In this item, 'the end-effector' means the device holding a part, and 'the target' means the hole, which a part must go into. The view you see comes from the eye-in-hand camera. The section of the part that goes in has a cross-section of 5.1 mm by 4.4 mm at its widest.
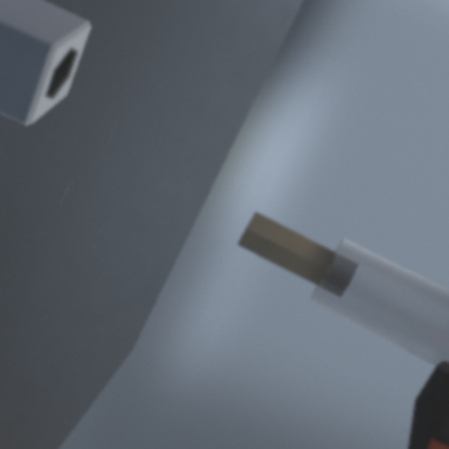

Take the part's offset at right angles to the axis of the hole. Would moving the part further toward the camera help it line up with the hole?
Yes

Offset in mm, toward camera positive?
-8.6 mm

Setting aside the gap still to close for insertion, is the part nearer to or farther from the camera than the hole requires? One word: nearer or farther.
farther

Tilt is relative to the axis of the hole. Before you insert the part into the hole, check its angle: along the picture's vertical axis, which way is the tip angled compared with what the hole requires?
Up

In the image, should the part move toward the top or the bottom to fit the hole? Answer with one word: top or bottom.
top

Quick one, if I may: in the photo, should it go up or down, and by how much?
Up, 7.2 mm
